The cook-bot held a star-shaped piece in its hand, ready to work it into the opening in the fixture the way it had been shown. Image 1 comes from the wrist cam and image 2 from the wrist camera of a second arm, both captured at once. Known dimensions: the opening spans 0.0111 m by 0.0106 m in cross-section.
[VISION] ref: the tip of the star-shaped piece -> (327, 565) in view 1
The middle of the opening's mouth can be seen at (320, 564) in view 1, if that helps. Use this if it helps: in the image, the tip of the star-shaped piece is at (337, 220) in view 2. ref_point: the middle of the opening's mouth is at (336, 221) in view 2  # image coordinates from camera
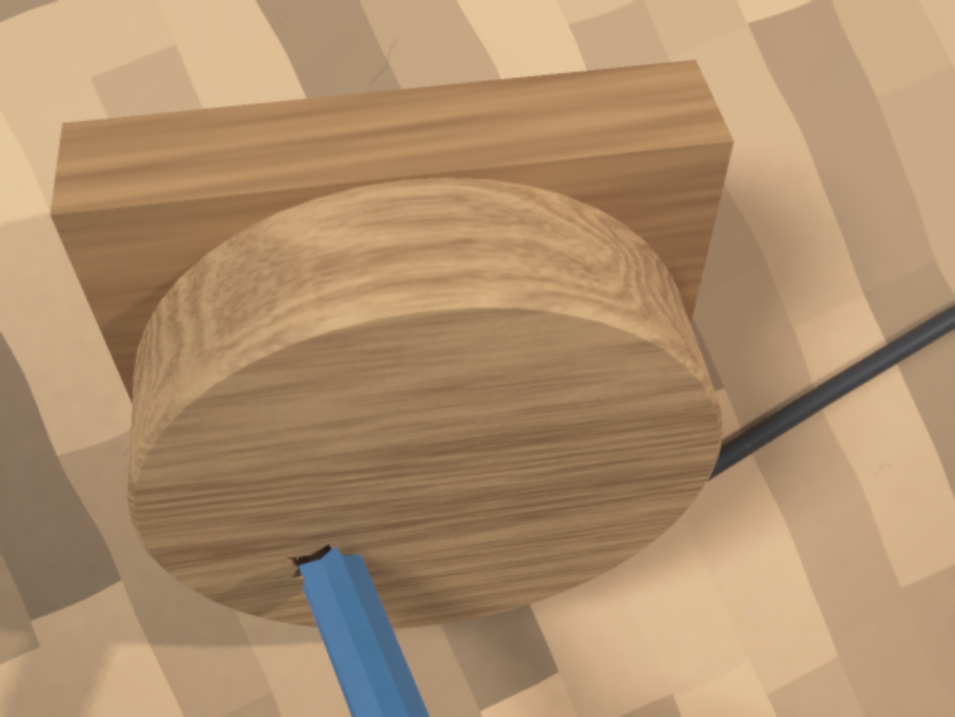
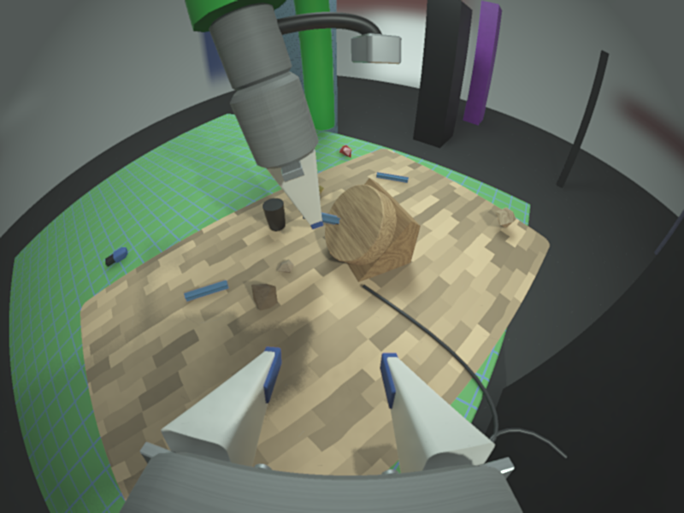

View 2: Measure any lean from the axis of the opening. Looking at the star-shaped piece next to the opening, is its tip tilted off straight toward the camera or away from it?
Its tip is tilted off away from the camera.
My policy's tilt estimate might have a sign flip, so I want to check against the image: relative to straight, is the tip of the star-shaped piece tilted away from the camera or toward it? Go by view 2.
The tip is tilted away from the camera.
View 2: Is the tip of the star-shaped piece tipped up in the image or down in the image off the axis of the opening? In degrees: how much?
6° up
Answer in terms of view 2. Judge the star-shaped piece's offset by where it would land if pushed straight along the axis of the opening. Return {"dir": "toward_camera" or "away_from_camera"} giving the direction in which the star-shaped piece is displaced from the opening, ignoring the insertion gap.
{"dir": "toward_camera"}
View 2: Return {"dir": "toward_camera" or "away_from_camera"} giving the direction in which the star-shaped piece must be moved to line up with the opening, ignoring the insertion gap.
{"dir": "away_from_camera"}
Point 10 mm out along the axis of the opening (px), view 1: (324, 626)
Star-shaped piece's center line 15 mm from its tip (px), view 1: (362, 652)
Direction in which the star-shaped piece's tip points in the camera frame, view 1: [-0.41, -0.71, 0.58]
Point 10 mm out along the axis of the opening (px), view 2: (329, 219)
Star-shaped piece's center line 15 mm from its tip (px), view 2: (328, 218)
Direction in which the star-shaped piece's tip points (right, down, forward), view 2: [0.57, 0.02, 0.82]
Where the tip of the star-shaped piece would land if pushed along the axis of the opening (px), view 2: (338, 220)
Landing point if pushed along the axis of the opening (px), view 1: (326, 557)
